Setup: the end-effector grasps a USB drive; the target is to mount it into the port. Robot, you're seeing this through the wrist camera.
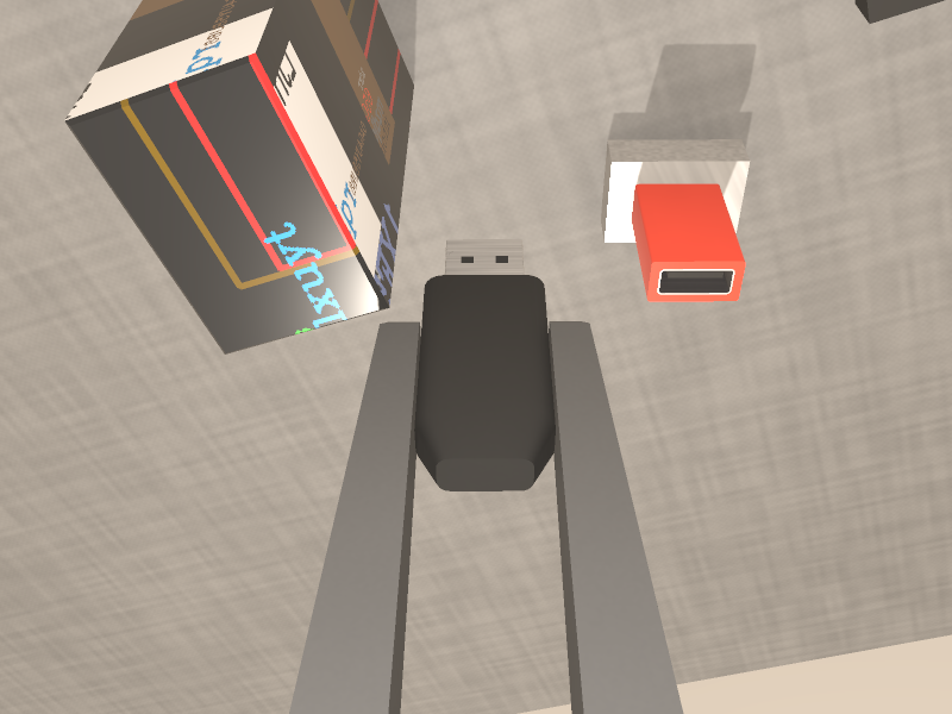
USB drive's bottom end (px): (484, 250)
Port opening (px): (695, 281)
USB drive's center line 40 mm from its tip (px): (485, 429)
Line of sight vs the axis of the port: 38 deg
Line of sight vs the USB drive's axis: 35 deg
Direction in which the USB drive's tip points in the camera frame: [0.00, -0.65, 0.76]
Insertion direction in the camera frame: [0.00, -0.65, 0.76]
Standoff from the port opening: 10 mm
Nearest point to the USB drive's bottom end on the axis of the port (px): (705, 317)
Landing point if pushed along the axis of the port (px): (484, 215)
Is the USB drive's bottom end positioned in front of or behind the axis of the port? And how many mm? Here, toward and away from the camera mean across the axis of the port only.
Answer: In front, 20 mm
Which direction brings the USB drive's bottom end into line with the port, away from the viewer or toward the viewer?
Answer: Away
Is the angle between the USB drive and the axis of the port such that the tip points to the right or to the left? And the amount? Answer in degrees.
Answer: 0 deg
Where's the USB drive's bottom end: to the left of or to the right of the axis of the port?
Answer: Left
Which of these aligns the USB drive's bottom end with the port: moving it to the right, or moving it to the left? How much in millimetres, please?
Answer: Right, 34 mm
